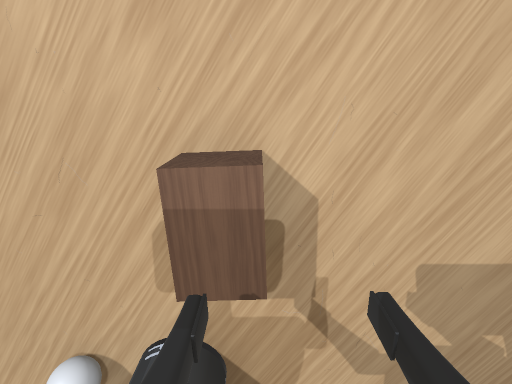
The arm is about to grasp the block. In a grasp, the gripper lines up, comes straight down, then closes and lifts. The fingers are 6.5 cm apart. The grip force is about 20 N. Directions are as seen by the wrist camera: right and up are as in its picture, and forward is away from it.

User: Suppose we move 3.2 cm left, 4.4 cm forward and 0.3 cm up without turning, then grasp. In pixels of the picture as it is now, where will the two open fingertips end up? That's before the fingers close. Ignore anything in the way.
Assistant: [165, 267] and [279, 265]

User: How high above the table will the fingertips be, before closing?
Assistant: 2.0 cm

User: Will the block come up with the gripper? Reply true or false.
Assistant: true
